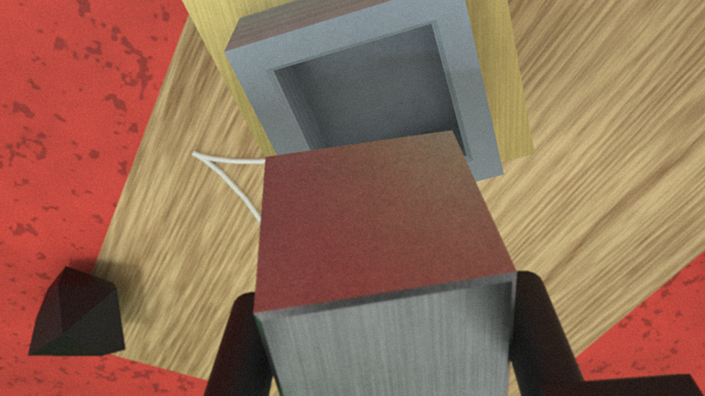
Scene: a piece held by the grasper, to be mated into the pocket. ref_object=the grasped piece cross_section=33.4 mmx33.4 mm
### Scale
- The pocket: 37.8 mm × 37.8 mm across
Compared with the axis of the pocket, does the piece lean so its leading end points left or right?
left
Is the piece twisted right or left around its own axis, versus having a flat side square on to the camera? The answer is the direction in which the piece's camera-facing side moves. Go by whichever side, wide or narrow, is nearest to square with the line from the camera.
right
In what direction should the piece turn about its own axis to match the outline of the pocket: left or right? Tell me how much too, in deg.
left, 12°
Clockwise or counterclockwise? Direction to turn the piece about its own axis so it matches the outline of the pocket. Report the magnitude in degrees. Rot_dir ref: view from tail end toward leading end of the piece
counterclockwise, 12°
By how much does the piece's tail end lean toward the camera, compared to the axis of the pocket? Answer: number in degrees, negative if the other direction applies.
2
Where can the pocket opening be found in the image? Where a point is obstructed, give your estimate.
(375, 118)
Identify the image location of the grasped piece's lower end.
(368, 213)
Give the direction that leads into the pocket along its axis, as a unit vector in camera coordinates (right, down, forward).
[-0.03, -0.58, 0.81]
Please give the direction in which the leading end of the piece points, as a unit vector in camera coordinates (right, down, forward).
[-0.13, -0.55, 0.83]
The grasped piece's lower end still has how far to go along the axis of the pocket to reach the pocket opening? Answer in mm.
34.7 mm
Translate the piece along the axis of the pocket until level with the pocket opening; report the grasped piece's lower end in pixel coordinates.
(367, 119)
